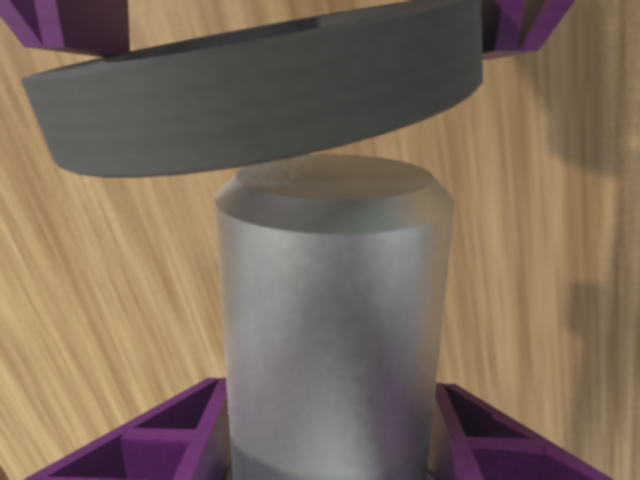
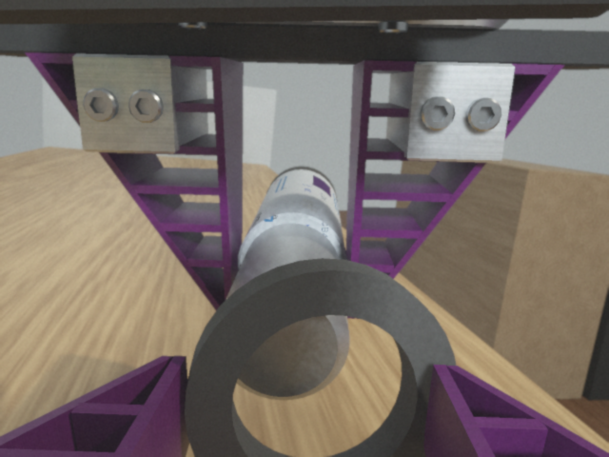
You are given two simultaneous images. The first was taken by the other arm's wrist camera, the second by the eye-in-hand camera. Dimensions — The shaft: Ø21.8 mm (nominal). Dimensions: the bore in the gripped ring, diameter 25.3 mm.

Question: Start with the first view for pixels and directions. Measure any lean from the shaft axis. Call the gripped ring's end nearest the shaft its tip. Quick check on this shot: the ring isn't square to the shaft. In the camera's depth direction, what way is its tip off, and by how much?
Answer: Away from the camera, 4°

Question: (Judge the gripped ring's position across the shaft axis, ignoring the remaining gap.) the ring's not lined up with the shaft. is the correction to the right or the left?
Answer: to the right

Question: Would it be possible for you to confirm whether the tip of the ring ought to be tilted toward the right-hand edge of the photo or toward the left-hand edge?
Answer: It ought to be tilted toward the left-hand edge.

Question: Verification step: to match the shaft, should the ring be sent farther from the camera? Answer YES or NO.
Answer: NO

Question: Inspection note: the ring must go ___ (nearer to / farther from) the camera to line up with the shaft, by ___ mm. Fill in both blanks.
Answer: Nearer to, 2 mm
